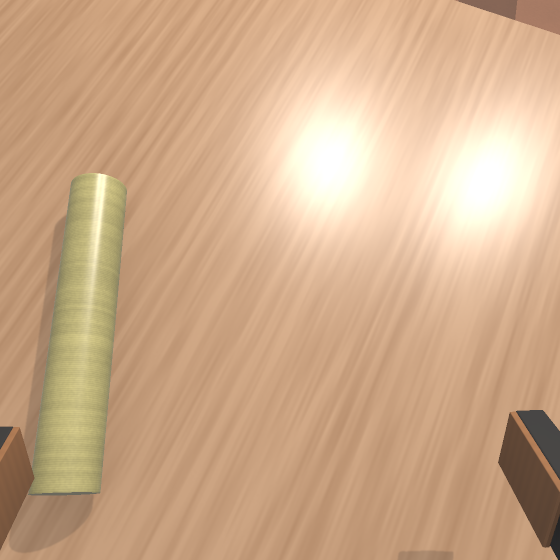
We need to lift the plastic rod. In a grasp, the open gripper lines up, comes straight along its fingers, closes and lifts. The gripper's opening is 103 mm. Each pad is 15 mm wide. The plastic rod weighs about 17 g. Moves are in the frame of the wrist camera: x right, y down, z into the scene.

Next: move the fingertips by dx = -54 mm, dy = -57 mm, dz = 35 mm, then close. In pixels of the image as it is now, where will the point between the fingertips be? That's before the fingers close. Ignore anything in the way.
[79, 204]

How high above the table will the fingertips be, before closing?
20 mm

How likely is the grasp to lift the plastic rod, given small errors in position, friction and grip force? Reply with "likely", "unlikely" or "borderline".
borderline

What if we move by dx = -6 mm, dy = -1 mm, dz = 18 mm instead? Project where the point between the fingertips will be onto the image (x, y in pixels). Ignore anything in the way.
[247, 419]

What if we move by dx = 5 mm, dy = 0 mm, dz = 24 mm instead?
[289, 416]

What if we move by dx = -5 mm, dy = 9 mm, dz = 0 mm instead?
[246, 485]

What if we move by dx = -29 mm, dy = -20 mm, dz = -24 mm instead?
[98, 369]

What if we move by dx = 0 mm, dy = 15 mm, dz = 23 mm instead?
[270, 474]

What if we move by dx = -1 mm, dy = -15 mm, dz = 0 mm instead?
[264, 375]
